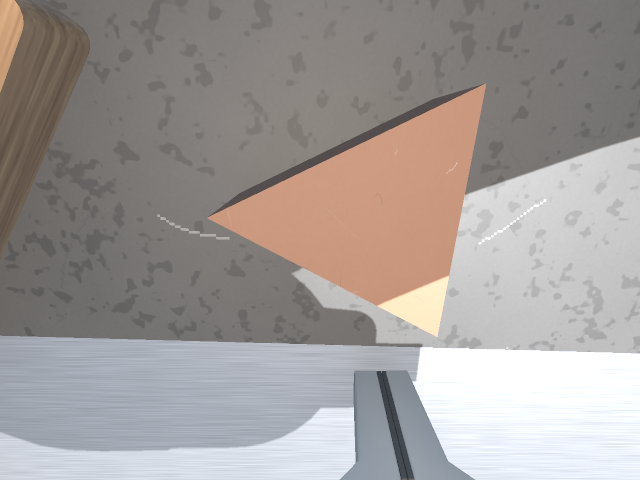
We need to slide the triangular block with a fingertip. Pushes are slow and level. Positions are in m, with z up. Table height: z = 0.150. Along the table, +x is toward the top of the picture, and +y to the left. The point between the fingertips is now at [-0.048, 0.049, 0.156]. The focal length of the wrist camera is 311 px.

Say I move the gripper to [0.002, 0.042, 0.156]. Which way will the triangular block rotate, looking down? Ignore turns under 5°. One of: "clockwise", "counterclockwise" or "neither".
counterclockwise

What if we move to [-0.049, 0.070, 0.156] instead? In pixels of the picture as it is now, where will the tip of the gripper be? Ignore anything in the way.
[312, 383]

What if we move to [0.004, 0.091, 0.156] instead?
[233, 225]

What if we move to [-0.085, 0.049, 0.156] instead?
[373, 465]
